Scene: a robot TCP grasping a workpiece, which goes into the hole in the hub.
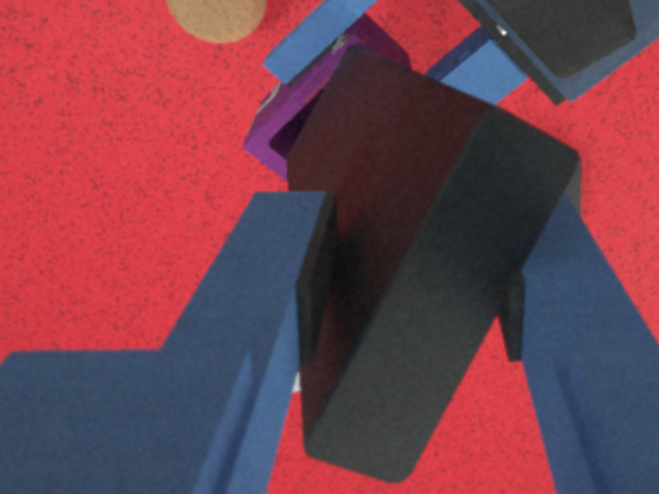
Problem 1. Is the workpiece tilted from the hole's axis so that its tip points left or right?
Left

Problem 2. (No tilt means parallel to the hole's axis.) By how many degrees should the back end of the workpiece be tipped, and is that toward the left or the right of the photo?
7°, toward the left.

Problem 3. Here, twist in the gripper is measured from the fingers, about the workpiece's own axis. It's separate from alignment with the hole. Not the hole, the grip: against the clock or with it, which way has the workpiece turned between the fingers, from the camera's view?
with

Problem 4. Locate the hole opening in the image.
(326, 114)

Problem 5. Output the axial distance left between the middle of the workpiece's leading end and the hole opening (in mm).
7.2 mm

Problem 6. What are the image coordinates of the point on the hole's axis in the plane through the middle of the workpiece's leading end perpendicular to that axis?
(324, 123)

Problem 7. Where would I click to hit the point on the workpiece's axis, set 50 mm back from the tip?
(355, 144)

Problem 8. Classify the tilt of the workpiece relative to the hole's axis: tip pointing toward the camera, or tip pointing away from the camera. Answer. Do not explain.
Away

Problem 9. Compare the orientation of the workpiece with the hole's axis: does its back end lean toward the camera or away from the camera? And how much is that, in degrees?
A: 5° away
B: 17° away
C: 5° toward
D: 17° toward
D

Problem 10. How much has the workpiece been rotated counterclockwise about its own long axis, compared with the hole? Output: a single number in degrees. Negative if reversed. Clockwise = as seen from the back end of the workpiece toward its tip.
13

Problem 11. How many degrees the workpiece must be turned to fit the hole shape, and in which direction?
13° clockwise

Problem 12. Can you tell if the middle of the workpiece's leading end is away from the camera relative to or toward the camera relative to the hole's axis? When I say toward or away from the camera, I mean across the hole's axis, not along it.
Toward

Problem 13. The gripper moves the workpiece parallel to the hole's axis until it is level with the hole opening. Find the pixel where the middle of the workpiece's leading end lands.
(337, 103)

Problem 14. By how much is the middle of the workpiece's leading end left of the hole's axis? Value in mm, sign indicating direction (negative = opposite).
-3.3

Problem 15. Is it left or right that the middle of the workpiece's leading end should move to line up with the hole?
Left
